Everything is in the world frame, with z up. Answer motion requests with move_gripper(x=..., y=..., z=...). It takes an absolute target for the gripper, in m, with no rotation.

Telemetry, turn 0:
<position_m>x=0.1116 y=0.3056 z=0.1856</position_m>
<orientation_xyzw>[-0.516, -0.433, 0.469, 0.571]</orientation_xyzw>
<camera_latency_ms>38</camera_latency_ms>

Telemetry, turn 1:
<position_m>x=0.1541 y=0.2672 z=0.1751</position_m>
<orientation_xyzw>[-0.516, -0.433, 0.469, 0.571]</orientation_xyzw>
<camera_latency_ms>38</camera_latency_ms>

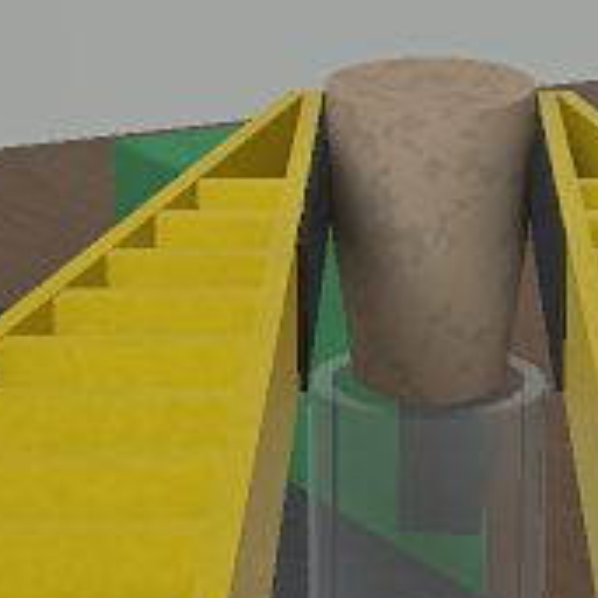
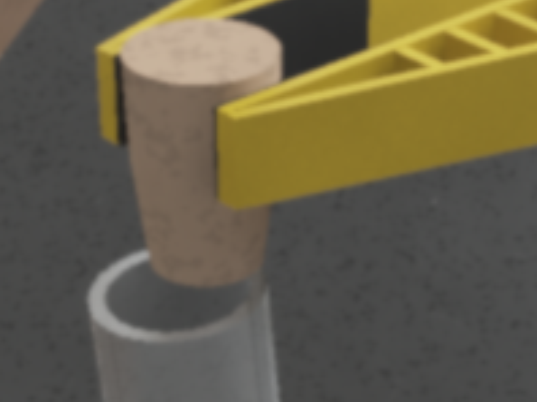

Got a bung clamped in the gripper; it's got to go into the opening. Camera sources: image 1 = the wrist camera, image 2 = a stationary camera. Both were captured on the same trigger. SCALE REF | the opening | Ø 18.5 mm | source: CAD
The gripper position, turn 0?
x=0.1116 y=0.3056 z=0.1856

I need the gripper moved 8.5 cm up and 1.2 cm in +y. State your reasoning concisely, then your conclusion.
Now at x=0.1541 y=0.2672 z=0.1751
Move by x=0.0000 y=0.0120 z=0.0850
x: 0.1541 + 0.0000 = 0.1541
y: 0.2672 + 0.0120 = 0.2792
z: 0.1751 + 0.0850 = 0.2601
Answer: move_gripper(x=0.1541, y=0.2792, z=0.2601)

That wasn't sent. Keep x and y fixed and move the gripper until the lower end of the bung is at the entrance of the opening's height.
move_gripper(x=0.1541, y=0.2672, z=0.1727)
